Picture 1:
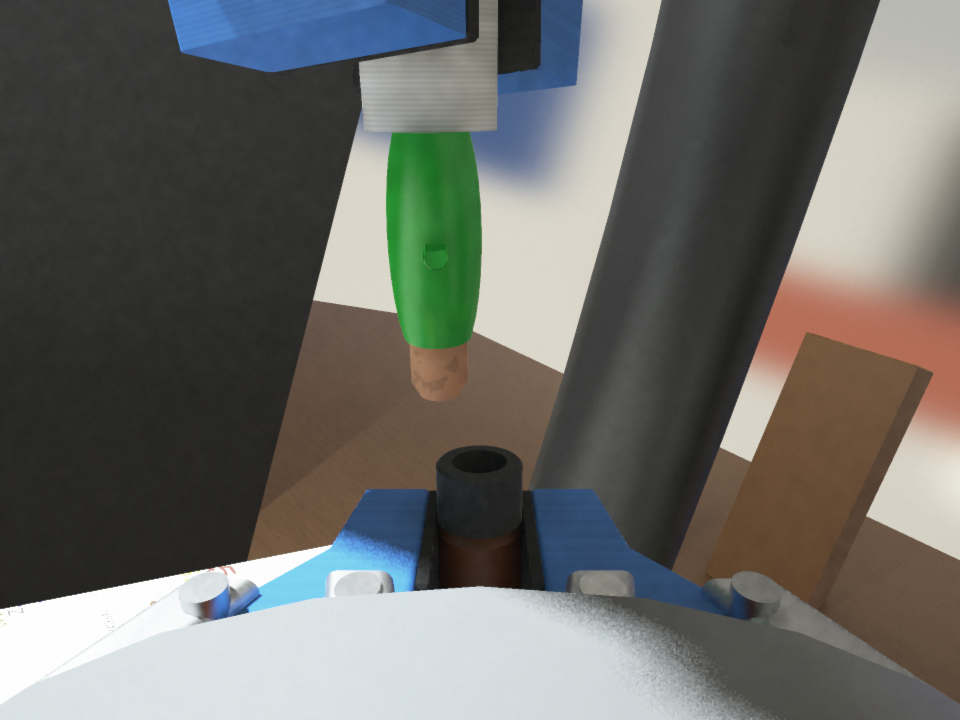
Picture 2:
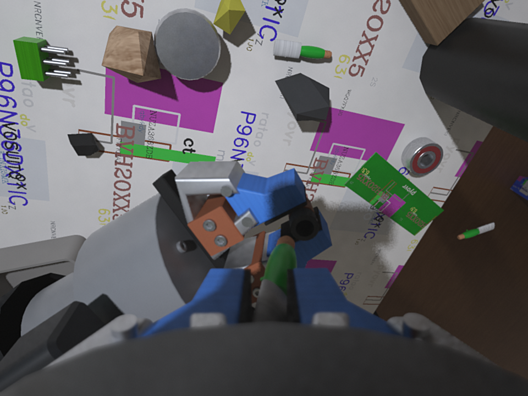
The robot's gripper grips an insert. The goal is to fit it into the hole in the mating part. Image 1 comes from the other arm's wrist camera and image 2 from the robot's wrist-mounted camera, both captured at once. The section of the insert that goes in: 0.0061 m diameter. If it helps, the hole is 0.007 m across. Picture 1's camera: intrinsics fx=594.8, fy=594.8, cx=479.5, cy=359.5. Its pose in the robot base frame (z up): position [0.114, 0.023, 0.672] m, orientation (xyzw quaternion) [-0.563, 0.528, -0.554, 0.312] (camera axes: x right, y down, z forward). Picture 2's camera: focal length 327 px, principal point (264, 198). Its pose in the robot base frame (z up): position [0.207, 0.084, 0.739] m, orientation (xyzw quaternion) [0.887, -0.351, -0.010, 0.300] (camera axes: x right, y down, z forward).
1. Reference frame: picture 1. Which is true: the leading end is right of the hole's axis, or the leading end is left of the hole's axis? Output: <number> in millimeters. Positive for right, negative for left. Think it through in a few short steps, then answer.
Leading end at (440, 391), hole at (479, 461)
Gap along the axis ≈ 11.3 mm
Pushed straight in, it lands at (442, 484)
Its miss has a component of 37.3 px left
Scale that way ≈ 8.28 px/mm
Offset = 37.3 / 8.28 = 4.5 mm
Answer: -4.5

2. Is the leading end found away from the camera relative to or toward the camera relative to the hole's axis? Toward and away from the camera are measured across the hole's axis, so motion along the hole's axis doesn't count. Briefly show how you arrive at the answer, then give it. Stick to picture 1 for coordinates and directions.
Picture 1: leading end at (440, 391), hole at (479, 461)
Picture 2: leading end at (286, 241), hole at (304, 228)
Let g be the gap along the axis, d the offset away from picture 1's camera, and s the offset to the right in picture 1
s ≈ -4.5 mm
In picture 1 it looks 7.7 mm out along the axis: 0.91 g + 0.41 d + 0.01 s = 7.7
In picture 2 it looks -7.3 mm across the axis (right is positive): 0.95 d + 0.31 s = -7.3
Solving: g = 11.3 mm, d = -6.2 mm
Answer: toward

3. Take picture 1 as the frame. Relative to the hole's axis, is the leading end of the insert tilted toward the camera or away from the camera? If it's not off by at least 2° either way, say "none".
away
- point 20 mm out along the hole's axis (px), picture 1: (478, 303)
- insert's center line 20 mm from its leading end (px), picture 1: (433, 208)
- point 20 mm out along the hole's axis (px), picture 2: (311, 254)
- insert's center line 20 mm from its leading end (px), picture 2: (279, 278)
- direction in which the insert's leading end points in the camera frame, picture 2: [0.16, -0.43, 0.89]
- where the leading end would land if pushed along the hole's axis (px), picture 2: (284, 227)

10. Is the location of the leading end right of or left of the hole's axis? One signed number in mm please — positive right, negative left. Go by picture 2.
-7.5
